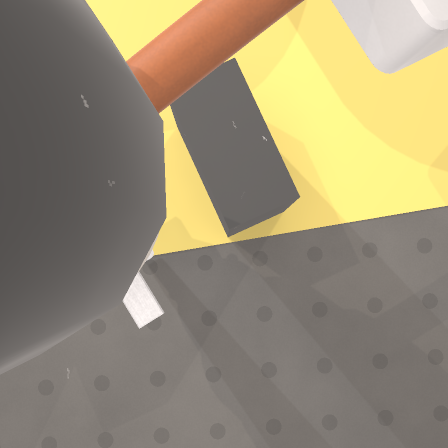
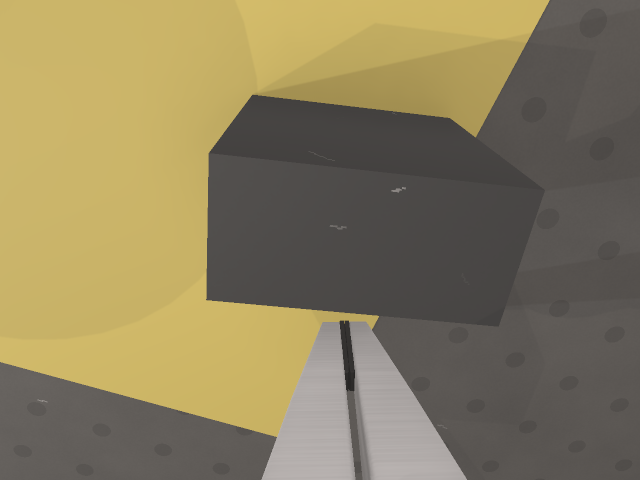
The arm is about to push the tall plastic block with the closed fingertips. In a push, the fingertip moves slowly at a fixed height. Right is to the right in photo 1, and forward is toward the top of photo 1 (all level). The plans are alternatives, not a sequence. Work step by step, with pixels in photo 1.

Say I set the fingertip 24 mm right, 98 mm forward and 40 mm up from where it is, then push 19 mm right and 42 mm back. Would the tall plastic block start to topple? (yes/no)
Center of mass: (231, 157)
Path: (165, 8) to (207, 98)
The push is 53 mm up, and the edge of the base is 33 mm past the center of mass.
Tipping takes table friction over about 0.6, and most tables have less.
Answer: no

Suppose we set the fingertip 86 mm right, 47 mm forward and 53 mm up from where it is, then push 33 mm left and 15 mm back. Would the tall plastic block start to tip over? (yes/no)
Center of mass: (231, 157)
Path: (306, 111) to (230, 146)
The push is 66 mm up, and the edge of the base is 16 mm past the center of mass.
Tipping takes table friction over about 0.2, and most tables have more.
Answer: yes

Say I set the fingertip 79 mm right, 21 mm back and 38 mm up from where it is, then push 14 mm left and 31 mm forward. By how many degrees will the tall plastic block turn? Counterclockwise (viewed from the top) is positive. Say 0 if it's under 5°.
Center of mass: (231, 157)
Path: (287, 270) to (254, 200)
The line of the push goes through the center of mass.
That leaves almost no lever to turn it.
Answer: 0
